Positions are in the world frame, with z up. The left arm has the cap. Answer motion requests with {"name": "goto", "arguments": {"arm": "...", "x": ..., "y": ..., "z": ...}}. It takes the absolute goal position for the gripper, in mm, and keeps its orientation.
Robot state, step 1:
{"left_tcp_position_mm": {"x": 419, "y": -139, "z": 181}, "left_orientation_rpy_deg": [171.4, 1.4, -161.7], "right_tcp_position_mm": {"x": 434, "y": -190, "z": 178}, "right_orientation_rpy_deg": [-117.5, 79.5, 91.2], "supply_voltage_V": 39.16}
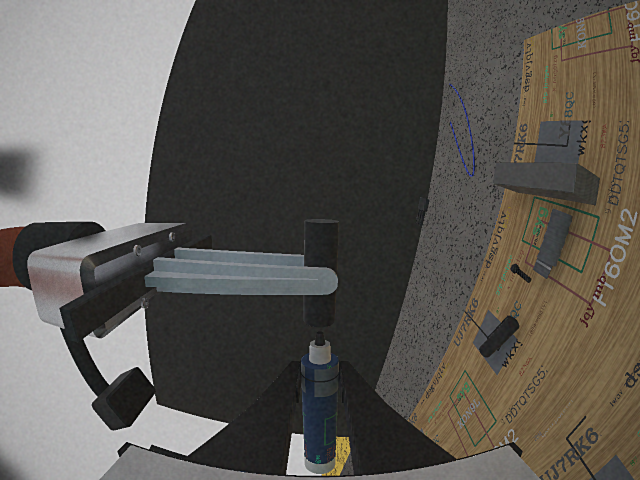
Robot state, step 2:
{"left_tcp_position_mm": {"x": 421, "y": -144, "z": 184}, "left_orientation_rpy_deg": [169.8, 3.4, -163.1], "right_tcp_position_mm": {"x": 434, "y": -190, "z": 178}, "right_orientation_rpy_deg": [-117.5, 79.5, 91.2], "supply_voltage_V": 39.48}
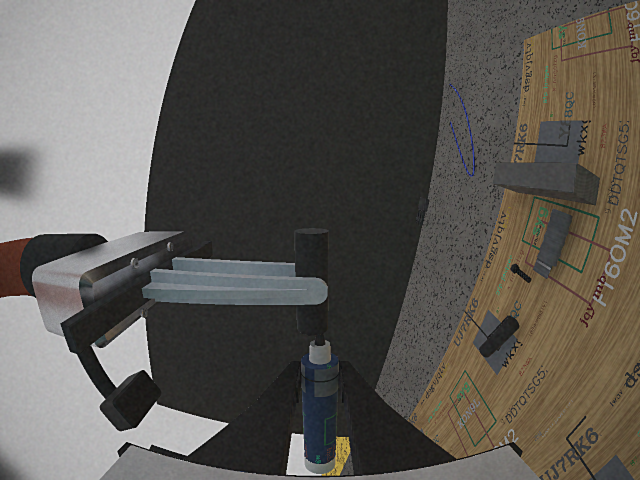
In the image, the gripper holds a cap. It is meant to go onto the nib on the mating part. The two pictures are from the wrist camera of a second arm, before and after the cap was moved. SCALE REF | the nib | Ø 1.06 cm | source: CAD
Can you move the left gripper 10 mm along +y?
{"name": "goto", "arguments": {"arm": "left", "x": 421, "y": -134, "z": 184}}
